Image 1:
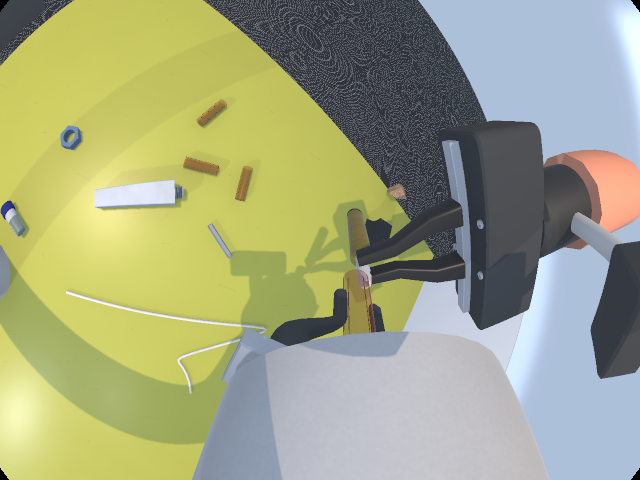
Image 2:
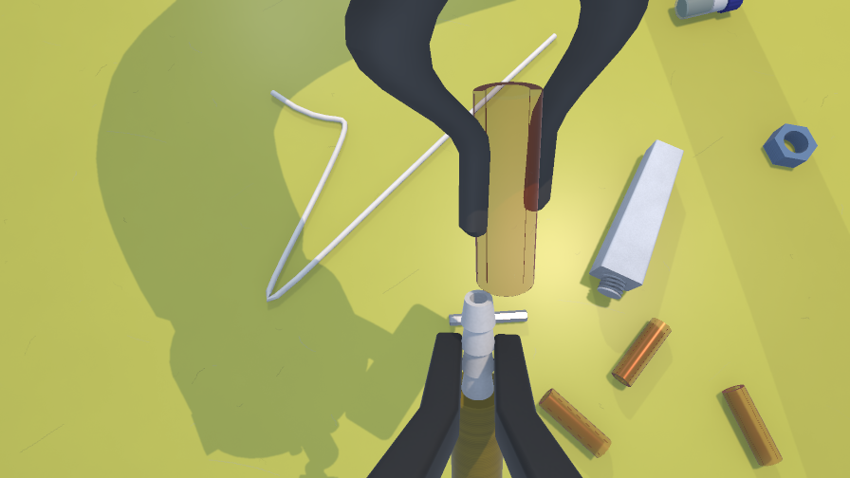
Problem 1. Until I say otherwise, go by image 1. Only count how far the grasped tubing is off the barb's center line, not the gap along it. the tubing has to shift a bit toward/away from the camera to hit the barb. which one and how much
away, 5.5 mm

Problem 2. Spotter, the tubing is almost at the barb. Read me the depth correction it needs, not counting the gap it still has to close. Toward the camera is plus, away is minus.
-5.5 mm

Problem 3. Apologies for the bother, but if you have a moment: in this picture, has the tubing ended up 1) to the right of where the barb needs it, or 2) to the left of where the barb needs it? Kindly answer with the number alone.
2

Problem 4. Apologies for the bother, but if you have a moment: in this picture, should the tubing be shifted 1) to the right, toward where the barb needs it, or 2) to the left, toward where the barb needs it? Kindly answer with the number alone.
1

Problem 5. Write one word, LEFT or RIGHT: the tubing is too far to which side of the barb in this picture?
LEFT
